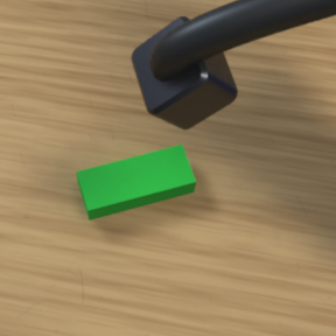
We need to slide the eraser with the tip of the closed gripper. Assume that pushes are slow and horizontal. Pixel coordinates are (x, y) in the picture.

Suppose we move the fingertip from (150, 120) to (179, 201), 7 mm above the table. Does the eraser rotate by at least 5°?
Yes
